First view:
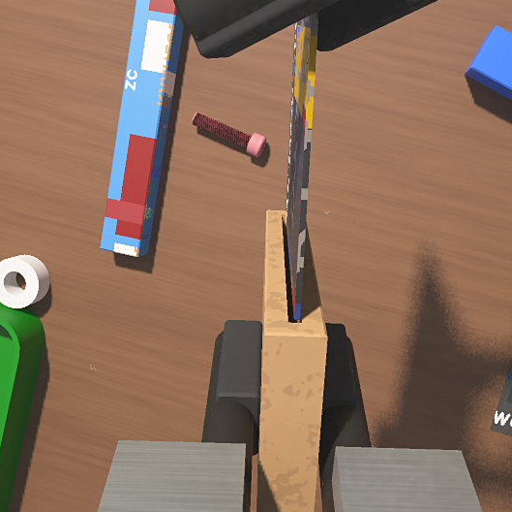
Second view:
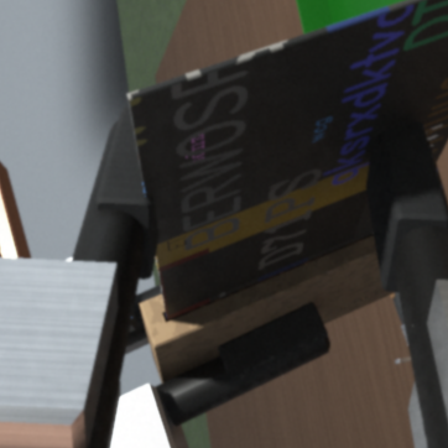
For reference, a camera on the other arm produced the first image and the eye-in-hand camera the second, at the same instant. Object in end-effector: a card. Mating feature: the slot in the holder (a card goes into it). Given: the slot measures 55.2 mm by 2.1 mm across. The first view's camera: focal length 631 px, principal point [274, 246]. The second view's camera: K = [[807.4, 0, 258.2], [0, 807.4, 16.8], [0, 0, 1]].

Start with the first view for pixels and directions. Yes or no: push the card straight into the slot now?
Yes. It's lined up and straight, so push it straight in.
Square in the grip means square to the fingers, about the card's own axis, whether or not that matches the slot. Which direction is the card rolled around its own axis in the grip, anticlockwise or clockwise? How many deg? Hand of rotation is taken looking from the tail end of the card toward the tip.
anticlockwise, 25°
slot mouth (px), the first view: [289, 256]
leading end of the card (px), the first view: [291, 256]
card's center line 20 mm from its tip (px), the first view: [296, 151]
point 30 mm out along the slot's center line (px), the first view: [298, 94]
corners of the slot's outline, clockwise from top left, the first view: [281, 214], [290, 215], [301, 322], [288, 321]
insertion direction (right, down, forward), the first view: [-0.04, 0.94, 0.34]
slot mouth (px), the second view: [291, 264]
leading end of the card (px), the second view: [291, 265]
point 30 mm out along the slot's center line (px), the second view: [305, 206]
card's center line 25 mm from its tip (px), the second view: [302, 219]
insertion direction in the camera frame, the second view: [-0.04, 0.58, 0.81]
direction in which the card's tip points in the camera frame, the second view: [-0.04, 0.58, 0.81]
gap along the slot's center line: 0.2 mm
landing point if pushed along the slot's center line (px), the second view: [291, 265]
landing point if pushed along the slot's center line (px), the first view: [291, 257]
